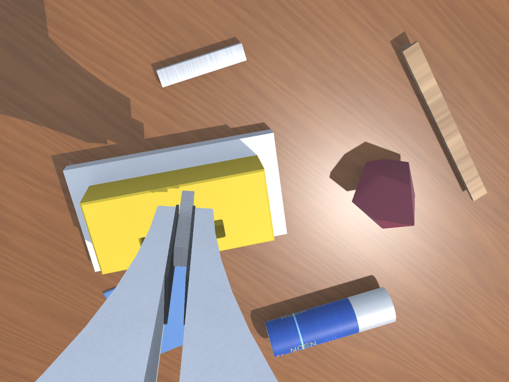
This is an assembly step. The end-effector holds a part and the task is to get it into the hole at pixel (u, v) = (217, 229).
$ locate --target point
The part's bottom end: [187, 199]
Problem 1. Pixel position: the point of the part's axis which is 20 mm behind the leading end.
[184, 227]
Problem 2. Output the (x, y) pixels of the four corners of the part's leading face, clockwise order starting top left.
[182, 190], [194, 191], [193, 207], [181, 207]
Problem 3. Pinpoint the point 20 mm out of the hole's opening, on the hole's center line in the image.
[221, 252]
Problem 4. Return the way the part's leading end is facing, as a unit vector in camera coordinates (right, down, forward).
[-0.07, -0.47, 0.88]
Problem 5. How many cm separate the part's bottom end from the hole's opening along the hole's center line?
1.0 cm
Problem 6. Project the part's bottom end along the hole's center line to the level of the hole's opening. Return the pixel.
[187, 189]
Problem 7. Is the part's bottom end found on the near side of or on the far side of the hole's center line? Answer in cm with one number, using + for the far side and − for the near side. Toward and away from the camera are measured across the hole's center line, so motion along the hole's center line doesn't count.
-1.9
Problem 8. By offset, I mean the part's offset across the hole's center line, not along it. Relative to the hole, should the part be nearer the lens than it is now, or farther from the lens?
Farther
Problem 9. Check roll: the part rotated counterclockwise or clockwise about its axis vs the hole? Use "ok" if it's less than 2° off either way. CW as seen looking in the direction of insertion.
Clockwise
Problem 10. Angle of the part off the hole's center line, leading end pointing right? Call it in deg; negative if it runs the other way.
4
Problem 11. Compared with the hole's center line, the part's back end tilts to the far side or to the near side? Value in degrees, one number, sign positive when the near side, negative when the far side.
-7
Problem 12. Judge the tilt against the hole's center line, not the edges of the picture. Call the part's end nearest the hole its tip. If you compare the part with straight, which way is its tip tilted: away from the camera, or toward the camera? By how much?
Toward the camera, 7 degrees
